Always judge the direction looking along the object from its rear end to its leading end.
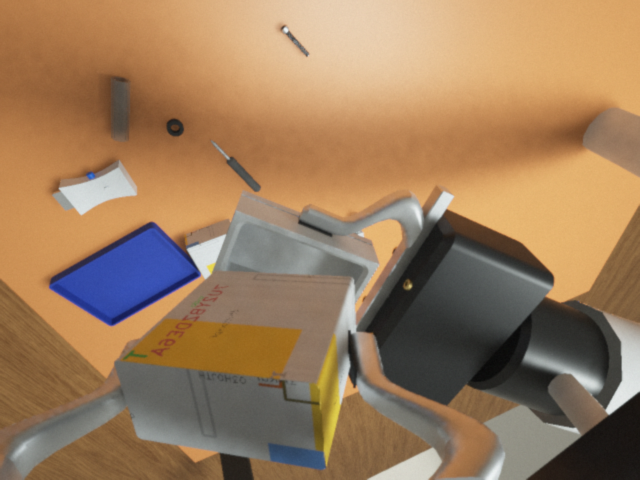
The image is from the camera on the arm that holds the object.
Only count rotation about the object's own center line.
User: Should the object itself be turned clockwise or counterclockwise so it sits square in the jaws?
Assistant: Clockwise
